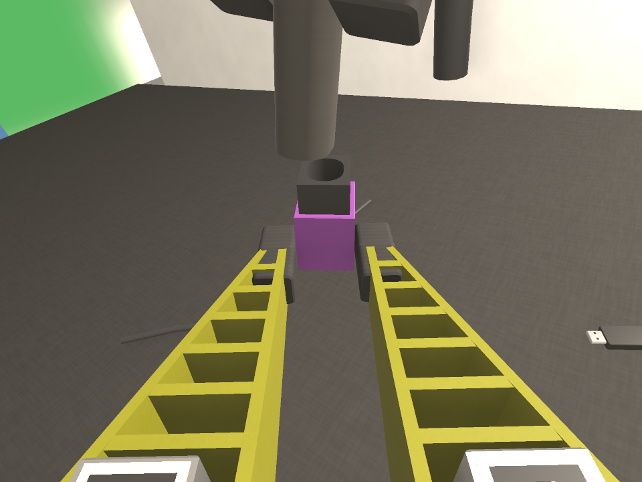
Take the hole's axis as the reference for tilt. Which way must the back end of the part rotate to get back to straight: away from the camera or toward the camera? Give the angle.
Toward the camera, 3°
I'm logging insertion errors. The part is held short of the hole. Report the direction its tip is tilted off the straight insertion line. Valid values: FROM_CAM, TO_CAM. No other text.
TO_CAM
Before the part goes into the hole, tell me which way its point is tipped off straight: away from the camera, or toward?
Toward
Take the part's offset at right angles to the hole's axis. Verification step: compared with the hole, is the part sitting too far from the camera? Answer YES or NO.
NO
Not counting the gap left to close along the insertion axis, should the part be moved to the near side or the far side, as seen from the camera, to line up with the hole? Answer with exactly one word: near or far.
far
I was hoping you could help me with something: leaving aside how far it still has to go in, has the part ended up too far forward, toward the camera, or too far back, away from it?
forward
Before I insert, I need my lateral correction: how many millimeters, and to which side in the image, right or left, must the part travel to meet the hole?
3.9 mm, right
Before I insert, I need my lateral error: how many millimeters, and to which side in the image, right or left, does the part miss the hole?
3.9 mm, left
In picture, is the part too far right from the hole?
No
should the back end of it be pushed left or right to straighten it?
left
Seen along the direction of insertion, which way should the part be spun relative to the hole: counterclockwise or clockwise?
It should be spun counterclockwise.
